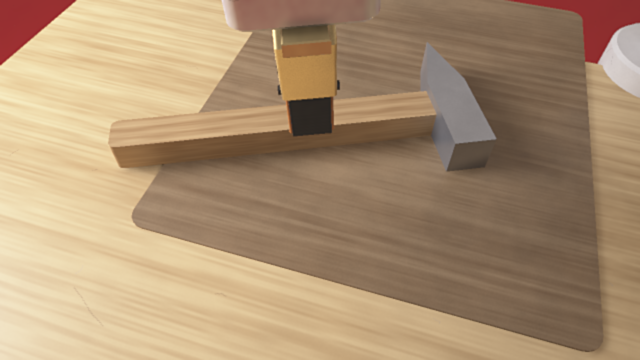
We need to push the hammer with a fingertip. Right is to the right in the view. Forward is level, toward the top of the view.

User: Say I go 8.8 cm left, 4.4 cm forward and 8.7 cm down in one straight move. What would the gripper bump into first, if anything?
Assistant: The hammer
